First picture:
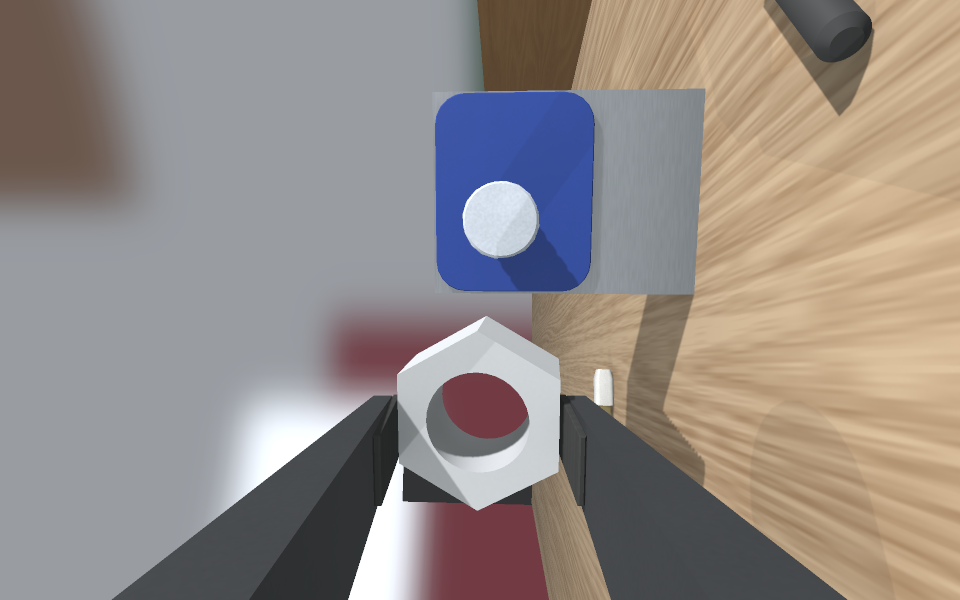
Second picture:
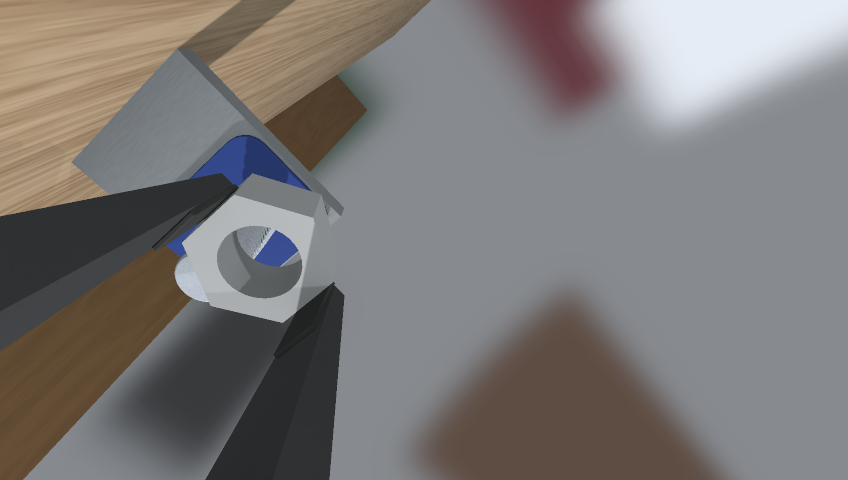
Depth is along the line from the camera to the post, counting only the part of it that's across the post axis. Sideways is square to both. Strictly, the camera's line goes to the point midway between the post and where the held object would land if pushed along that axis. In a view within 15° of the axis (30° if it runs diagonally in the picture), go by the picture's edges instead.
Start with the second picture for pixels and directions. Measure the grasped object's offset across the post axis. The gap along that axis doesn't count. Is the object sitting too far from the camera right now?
No

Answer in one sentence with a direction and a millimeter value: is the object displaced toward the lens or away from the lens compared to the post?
It is displaced 38.9 mm toward the lens.

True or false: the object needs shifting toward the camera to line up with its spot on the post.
False

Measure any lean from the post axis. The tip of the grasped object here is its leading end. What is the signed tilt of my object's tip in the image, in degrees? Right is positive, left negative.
-4.1°

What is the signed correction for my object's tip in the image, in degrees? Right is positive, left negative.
4.1°

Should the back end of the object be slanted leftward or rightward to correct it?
It should be slanted leftward.

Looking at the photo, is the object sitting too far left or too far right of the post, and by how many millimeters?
Too far right, 8.1 mm

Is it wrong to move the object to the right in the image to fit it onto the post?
Yes

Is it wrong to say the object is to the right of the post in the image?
No
